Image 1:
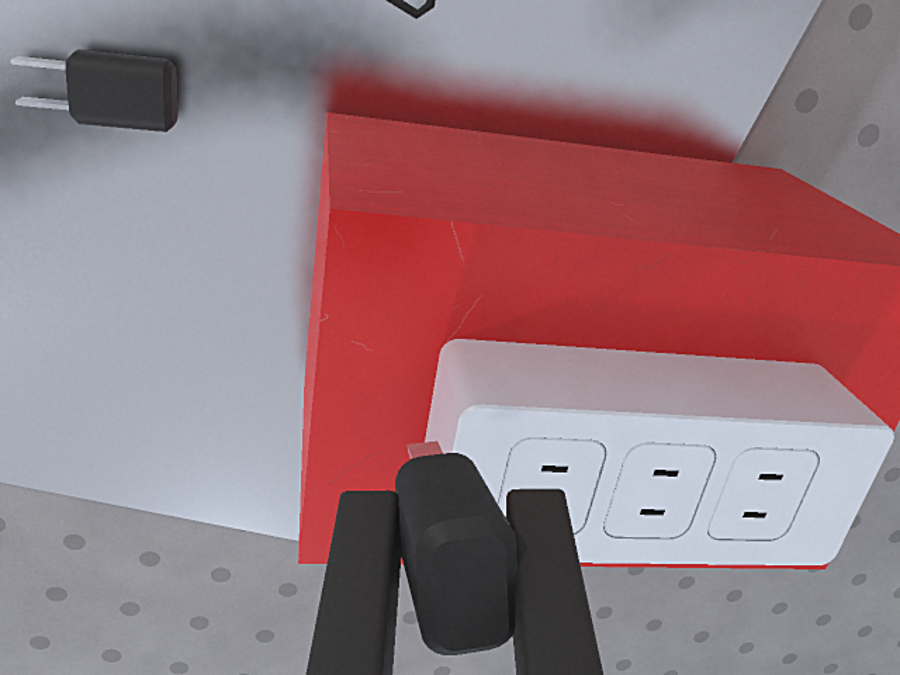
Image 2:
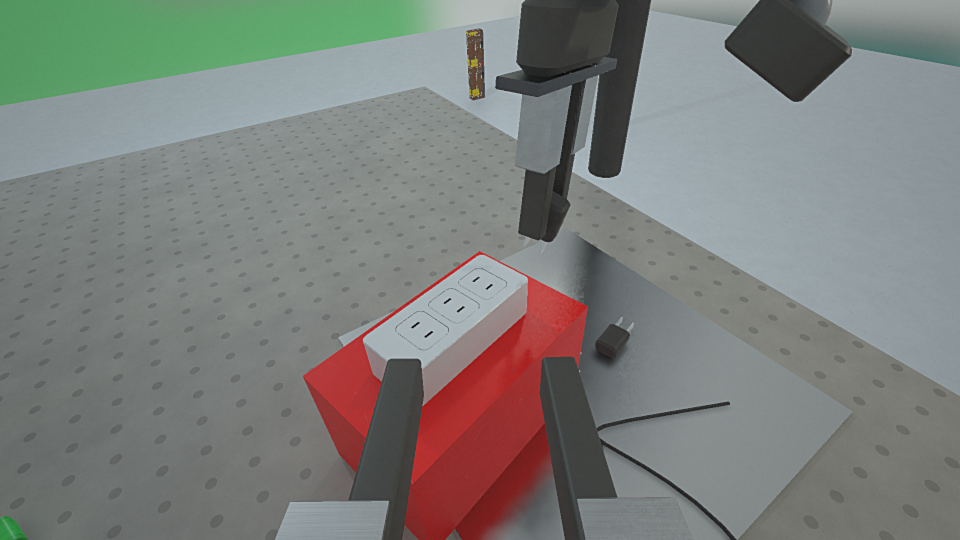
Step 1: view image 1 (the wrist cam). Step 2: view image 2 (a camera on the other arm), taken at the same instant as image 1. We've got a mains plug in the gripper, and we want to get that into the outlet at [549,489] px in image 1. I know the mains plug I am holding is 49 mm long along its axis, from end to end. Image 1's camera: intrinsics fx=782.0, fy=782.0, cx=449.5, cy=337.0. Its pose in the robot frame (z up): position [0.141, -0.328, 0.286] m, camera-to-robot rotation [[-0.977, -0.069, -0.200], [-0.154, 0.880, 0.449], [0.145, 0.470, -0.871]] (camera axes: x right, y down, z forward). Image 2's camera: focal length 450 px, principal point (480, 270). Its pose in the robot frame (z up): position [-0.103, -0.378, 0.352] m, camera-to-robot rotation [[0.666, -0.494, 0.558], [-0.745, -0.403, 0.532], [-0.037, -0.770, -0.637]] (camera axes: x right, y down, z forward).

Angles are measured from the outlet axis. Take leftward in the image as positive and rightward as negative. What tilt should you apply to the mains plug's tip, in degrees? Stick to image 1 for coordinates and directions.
-6°

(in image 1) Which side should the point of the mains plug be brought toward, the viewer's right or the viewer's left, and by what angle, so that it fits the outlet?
The viewer's right, 6°

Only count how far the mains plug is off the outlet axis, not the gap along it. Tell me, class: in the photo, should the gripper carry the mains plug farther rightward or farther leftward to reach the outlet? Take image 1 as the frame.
It should carry it farther rightward.

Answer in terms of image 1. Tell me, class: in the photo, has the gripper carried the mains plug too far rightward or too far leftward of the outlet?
It has carried it too far leftward.

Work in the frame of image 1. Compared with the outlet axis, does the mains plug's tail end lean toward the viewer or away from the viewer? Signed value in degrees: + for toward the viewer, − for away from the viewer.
15

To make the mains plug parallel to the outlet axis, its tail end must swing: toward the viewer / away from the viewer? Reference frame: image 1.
away

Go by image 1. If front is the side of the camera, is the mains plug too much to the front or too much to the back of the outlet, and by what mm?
Too much to the front, 31 mm.

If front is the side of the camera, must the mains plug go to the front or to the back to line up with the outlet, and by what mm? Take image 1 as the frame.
To the back, 31 mm.

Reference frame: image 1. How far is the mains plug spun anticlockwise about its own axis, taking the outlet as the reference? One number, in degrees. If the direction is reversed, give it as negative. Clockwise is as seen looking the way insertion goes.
9

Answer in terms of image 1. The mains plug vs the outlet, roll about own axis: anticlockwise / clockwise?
anticlockwise

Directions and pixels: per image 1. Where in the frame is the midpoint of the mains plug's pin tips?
(424, 474)

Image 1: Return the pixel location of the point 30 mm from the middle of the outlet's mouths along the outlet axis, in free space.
(584, 578)

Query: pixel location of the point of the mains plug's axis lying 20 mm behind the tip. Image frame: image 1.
(439, 514)

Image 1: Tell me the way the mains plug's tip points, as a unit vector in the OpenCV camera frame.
[-0.18, -0.20, 0.96]

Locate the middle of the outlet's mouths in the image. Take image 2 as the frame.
(482, 283)

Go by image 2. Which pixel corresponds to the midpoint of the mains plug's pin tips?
(533, 248)

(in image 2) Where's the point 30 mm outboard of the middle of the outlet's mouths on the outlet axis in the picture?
(481, 249)

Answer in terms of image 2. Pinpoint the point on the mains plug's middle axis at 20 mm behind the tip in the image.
(541, 229)

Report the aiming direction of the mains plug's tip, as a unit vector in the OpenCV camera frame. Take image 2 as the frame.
[-0.18, 0.63, 0.76]

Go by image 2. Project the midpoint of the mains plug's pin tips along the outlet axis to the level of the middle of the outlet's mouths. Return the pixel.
(532, 268)

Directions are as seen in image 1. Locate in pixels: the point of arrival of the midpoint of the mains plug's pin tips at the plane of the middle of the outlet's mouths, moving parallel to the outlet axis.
(414, 424)
